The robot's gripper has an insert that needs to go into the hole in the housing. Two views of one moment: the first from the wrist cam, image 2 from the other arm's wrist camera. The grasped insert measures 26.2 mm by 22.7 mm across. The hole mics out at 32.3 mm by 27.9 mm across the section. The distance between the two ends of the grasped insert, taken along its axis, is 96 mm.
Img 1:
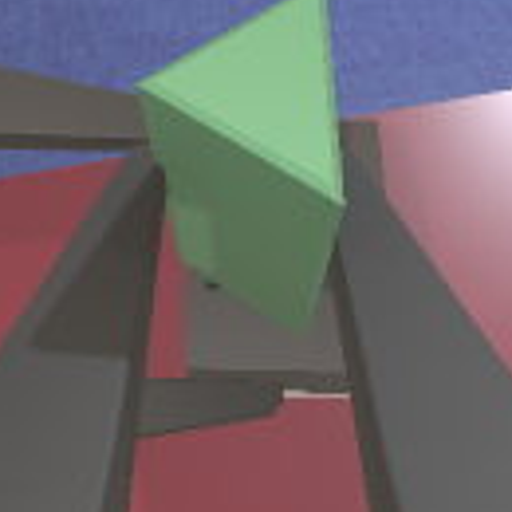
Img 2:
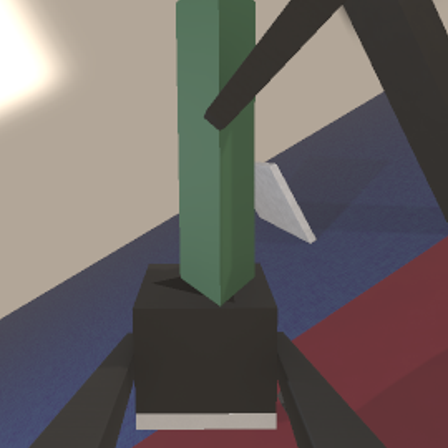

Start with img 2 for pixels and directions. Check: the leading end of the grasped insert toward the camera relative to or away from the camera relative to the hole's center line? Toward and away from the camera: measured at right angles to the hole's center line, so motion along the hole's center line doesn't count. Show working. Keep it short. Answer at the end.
Img 2: leading end at [218, 288], hole at [204, 282]
Img 1: leading end at [259, 262], hole at [287, 236]
Let g be the gap along the axis, d the offset away from img 2's camera, and s the offset to the right in img 2
s ≈ 4.7 mm
In img 2 it looks -2.0 mm out along the axis: 0.92 g + 0.38 d - 0.01 s = -2.0
In img 1 it looks -4.5 mm across the axis (right is positive): 0.98 d + 0.17 s = -4.5
Solving: g = 0.1 mm, d = -5.4 mm
Answer: Toward
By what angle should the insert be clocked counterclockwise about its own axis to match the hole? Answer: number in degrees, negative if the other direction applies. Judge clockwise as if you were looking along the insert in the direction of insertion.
30
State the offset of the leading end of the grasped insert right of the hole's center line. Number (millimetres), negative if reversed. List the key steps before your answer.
Leading end at [218, 288], hole at [204, 282]
Gap along the axis ≈ 0.1 mm
Pushed straight in, it lands at [218, 289]
Its miss has a component of 13.7 px right
Scale that way ≈ 2.92 px/mm
Offset = 13.7 / 2.92 = 4.7 mm
Answer: 4.7
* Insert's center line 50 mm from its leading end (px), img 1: [262, 190]
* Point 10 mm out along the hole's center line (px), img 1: [289, 223]
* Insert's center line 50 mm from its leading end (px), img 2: [217, 139]
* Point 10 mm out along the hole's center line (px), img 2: [204, 255]
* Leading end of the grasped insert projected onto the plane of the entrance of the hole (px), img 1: [259, 262]
